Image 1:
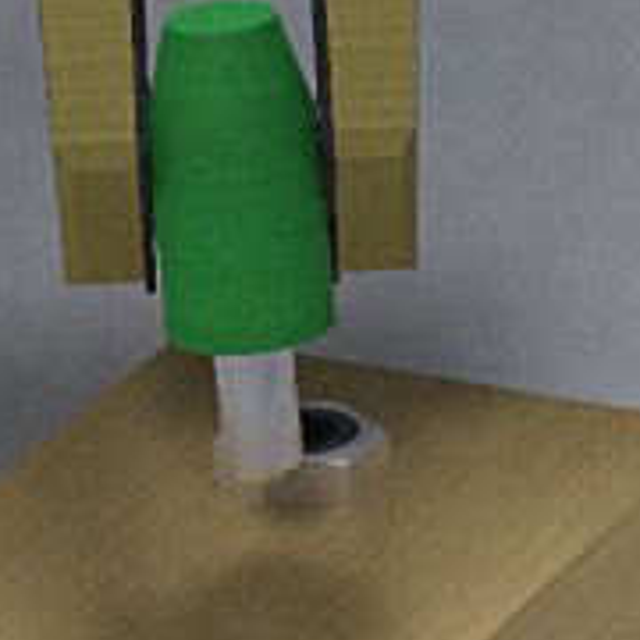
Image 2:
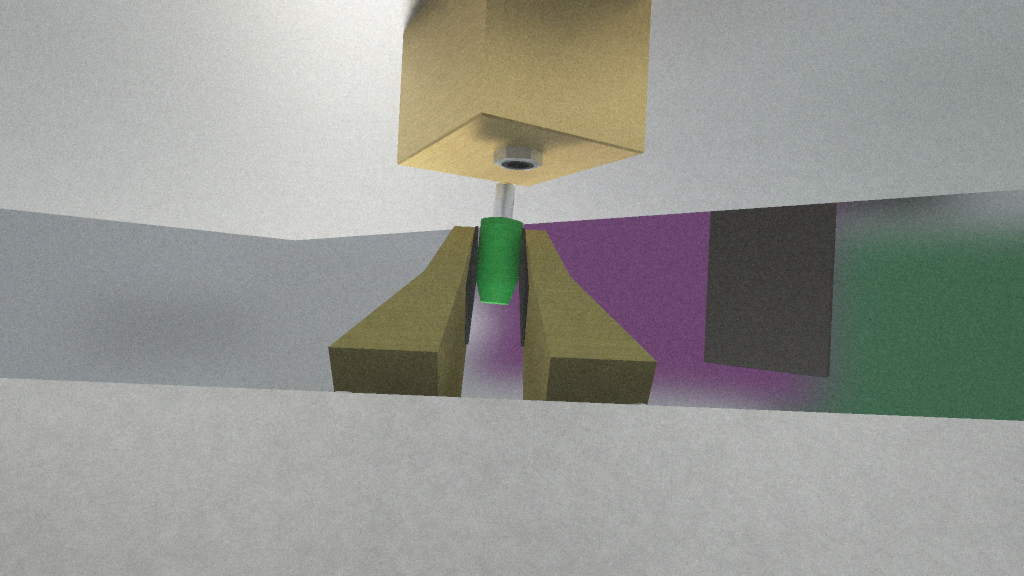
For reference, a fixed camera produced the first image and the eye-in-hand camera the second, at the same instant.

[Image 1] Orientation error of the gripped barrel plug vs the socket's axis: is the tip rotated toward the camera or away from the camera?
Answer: Toward
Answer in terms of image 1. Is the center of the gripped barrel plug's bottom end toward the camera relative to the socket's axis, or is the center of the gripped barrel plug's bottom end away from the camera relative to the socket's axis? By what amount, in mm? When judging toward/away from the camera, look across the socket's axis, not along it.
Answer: Toward, 12.3 mm
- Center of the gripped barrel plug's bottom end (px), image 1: (265, 472)
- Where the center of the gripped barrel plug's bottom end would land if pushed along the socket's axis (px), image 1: (267, 503)
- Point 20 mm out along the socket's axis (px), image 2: (514, 242)
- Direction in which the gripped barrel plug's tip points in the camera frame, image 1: [0.09, 0.95, 0.31]
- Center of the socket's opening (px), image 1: (300, 431)
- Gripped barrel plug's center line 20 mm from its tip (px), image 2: (499, 253)
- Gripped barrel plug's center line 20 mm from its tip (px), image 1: (238, 205)
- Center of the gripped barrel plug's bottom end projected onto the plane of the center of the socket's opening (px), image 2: (506, 175)
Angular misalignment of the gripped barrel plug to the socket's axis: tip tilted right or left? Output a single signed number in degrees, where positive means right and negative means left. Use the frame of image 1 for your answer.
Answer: +3
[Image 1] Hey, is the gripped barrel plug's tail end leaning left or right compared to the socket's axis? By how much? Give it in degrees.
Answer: Left, 3°
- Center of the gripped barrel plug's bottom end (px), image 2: (505, 183)
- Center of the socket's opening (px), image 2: (517, 165)
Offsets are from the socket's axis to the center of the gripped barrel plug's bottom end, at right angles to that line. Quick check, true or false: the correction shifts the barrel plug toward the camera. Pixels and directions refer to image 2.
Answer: True
